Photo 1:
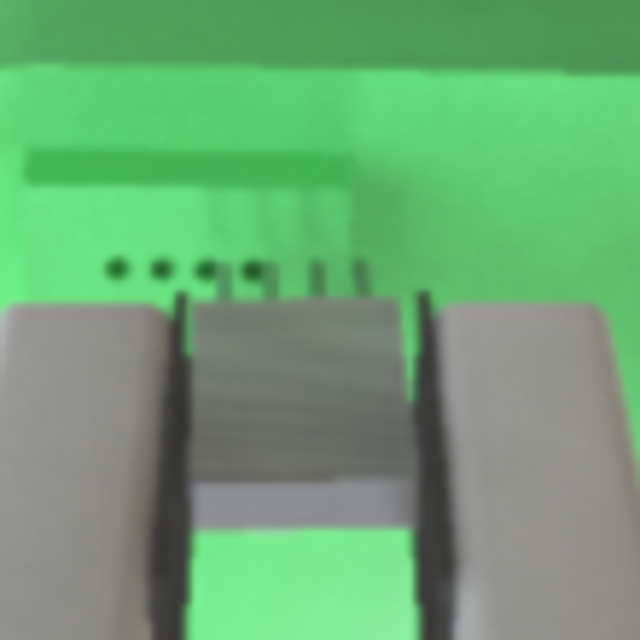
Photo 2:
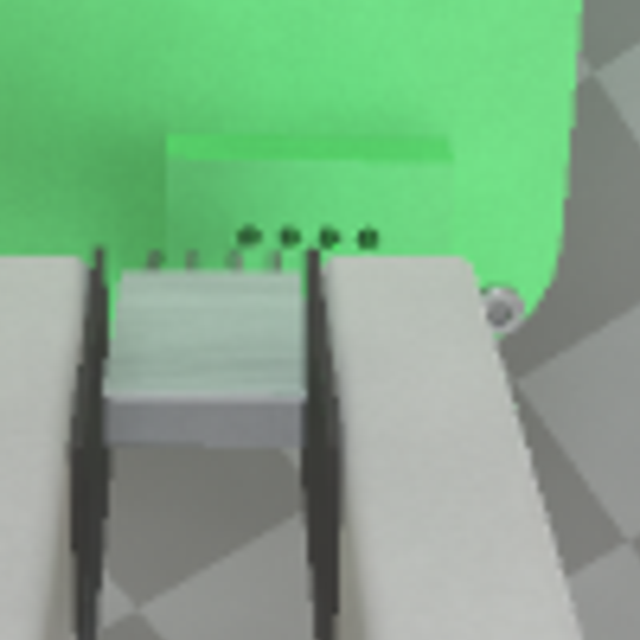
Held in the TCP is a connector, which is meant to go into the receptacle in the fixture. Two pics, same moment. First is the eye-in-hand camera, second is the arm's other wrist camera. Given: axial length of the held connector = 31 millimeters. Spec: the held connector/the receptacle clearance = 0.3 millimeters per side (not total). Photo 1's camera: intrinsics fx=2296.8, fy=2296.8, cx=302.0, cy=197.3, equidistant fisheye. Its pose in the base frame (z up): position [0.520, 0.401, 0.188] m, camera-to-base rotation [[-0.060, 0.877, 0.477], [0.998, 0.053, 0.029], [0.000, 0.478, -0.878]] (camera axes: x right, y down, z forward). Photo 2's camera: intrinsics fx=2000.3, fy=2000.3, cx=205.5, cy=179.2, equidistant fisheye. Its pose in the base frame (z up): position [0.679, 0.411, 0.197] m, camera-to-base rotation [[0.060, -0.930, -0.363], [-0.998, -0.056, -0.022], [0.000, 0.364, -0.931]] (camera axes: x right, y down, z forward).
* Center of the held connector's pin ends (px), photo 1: (293, 267)
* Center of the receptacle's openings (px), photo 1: (185, 271)
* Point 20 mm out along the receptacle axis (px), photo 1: (173, 415)
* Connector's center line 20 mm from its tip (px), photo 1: (300, 413)
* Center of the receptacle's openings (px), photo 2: (308, 239)
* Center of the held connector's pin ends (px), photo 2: (214, 257)
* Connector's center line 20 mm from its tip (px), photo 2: (207, 358)
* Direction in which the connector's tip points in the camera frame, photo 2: [0.03, -0.36, 0.93]
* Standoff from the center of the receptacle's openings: 1.3 mm
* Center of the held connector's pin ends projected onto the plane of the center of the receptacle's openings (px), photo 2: (214, 250)
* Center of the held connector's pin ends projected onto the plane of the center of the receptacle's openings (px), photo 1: (293, 258)
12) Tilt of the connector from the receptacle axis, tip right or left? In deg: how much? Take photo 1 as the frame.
Left, 1.7°
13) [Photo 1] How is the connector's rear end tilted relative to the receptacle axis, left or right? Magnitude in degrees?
Right, 1.7°
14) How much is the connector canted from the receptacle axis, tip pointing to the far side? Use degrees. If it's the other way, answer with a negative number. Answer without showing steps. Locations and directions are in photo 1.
0.0
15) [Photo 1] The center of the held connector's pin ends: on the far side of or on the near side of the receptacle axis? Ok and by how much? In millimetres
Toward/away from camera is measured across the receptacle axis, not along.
Near side, 1.6 mm
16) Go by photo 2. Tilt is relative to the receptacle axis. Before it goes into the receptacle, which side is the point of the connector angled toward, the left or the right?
It's angled toward the right.
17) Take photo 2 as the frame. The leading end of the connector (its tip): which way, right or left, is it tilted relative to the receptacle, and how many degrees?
Right, 1.7°
